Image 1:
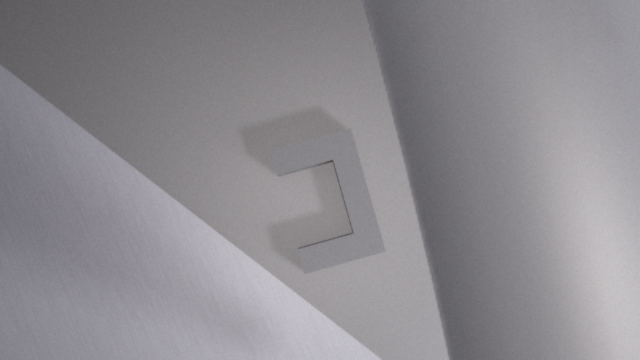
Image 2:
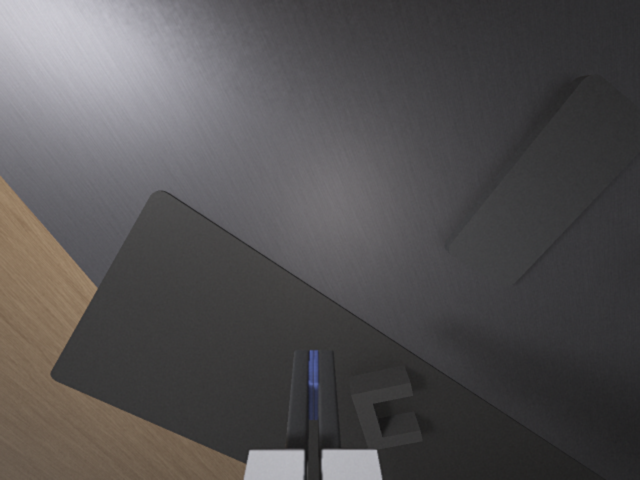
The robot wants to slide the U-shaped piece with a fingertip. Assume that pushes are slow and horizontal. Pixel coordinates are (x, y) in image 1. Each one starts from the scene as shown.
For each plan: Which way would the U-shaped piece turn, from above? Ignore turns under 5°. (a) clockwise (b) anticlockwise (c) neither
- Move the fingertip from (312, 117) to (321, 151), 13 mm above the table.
c
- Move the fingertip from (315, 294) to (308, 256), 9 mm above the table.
a
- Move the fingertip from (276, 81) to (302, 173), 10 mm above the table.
b
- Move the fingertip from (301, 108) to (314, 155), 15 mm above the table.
c
